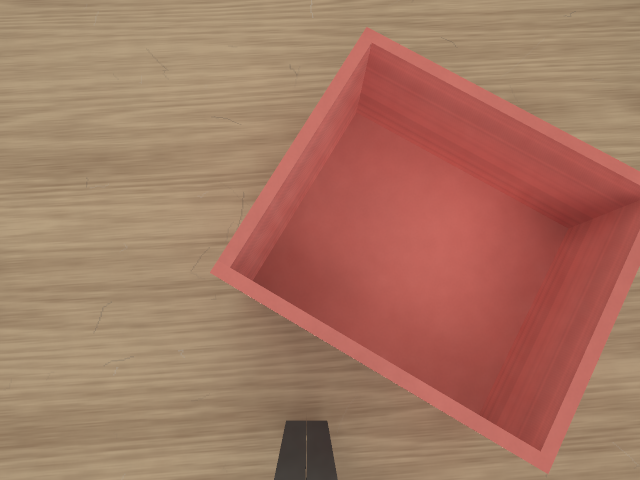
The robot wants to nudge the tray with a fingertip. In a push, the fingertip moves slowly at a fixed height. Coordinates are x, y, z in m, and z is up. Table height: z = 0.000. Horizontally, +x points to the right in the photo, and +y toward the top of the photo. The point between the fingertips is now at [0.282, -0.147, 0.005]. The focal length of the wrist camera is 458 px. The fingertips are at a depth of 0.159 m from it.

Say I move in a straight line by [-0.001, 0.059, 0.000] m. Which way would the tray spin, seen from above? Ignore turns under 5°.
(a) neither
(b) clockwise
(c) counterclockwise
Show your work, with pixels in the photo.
The push goes from [306, 432] to [303, 265].
In the photo, it goes mostly up.
The center of mass is at [422, 248]. Projected to the push's height, it's at [414, 255].
The push's line passes left of the center of mass.
Pushing up, left of the center of mass, turns it clockwise.
Answer: b

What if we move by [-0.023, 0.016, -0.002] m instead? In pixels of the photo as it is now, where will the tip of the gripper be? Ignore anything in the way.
[241, 383]

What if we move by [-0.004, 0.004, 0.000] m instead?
[293, 419]
